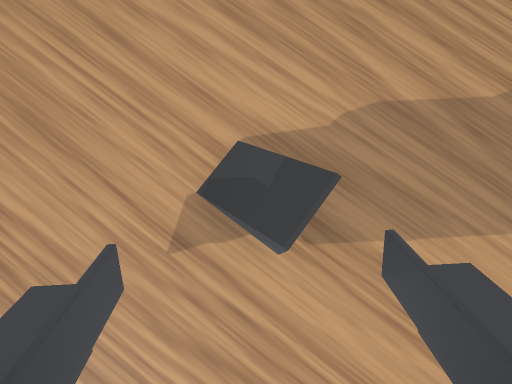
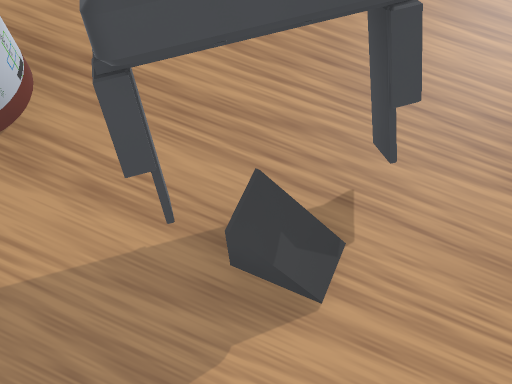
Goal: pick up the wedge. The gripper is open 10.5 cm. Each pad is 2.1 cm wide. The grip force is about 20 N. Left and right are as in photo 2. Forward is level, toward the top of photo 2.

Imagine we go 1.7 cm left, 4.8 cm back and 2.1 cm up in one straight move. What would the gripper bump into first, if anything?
Nothing
